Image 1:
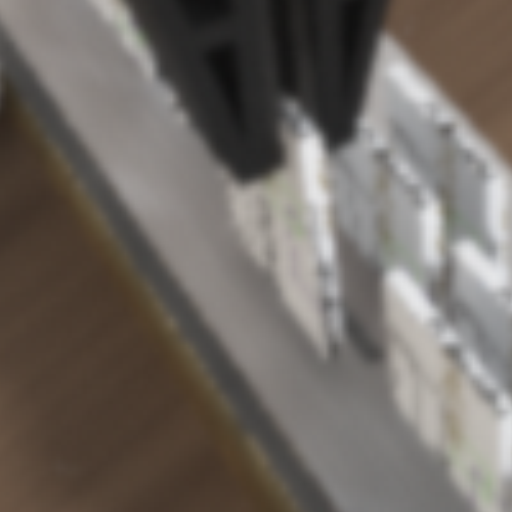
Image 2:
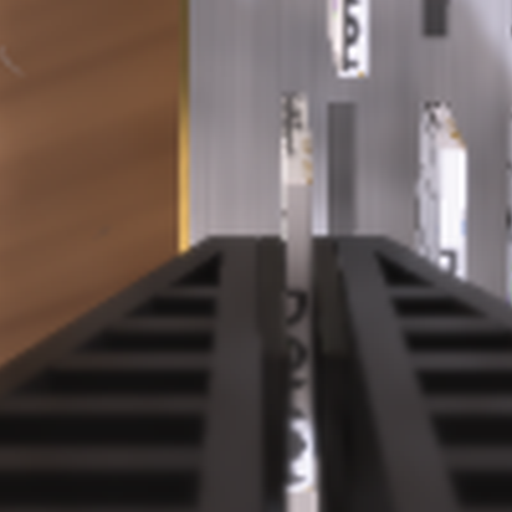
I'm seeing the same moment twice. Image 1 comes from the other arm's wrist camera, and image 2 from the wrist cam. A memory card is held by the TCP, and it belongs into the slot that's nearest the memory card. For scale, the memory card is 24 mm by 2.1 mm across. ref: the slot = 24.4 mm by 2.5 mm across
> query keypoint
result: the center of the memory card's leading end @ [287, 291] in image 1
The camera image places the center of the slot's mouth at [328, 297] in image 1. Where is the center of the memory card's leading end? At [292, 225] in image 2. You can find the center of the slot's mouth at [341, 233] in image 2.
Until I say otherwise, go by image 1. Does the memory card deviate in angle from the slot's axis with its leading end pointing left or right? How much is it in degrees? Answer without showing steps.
Left, 0.2 degrees
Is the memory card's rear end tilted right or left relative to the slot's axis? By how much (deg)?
Right, 0.2 degrees
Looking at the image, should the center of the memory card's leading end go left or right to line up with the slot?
Right
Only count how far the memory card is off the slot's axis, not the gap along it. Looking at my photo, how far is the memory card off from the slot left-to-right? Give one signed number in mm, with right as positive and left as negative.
-5 mm
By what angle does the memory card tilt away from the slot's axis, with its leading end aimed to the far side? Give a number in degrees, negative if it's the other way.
+0.7
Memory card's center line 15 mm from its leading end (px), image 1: [274, 196]
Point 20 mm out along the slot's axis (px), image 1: [312, 168]
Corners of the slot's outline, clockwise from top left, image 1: [273, 240], [291, 233], [386, 357], [367, 365]
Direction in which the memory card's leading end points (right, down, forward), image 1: [0.05, 0.66, 0.75]
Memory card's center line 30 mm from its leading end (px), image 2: [297, 329]
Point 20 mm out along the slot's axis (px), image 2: [350, 295]
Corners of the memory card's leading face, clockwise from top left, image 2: [281, 94], [305, 94], [304, 352], [281, 352]
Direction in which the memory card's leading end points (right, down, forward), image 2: [0.01, -0.20, 0.98]
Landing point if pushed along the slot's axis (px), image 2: [292, 219]
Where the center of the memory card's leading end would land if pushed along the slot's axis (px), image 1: [289, 304]
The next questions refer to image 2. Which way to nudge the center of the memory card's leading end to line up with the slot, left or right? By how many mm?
Right, 4 mm
